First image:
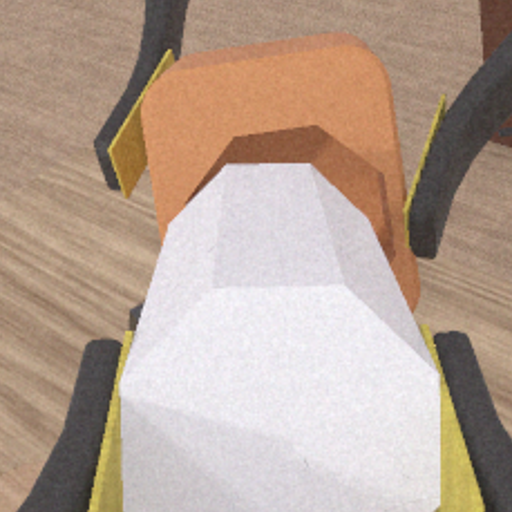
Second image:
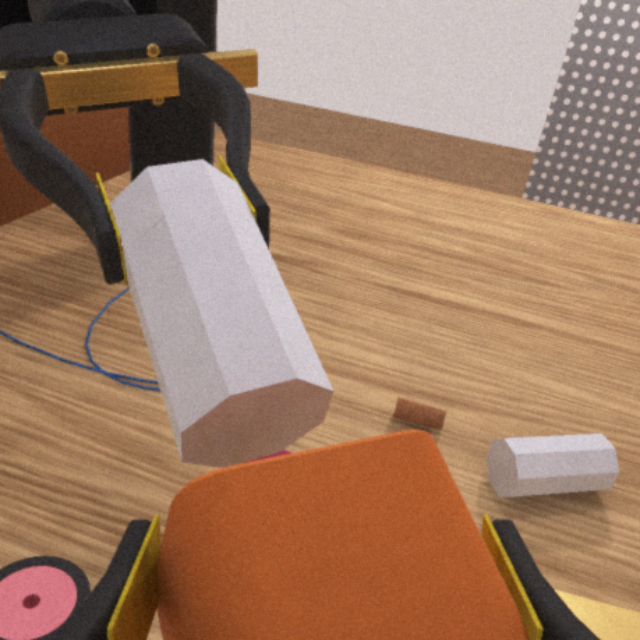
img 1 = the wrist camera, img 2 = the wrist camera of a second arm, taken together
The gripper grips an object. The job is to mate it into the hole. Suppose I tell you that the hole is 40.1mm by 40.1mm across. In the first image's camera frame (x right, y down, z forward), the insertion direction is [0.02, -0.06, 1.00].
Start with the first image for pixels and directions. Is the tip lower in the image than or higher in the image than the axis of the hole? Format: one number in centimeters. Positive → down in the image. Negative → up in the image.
-0.01
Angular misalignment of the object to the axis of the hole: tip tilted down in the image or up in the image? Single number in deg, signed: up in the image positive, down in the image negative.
-0.3
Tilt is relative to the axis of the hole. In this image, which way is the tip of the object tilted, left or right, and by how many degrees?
Left, 2.1 degrees
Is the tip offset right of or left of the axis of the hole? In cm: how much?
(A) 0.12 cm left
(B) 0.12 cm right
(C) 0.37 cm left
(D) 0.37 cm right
C
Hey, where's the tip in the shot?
(269, 261)
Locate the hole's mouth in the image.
(290, 229)
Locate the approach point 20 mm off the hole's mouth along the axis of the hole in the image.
(290, 258)
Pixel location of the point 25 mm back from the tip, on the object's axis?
(272, 308)
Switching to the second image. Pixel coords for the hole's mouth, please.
(272, 525)
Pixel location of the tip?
(257, 426)
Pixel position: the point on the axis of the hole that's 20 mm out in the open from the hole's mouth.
(245, 441)
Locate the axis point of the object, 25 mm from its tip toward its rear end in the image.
(225, 340)
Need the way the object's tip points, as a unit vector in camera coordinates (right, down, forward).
[0.36, 0.78, -0.50]
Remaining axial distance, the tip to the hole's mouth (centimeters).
2.26 cm
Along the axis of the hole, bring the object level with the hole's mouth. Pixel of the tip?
(289, 520)
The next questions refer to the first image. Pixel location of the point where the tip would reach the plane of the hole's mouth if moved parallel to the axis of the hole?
(271, 228)
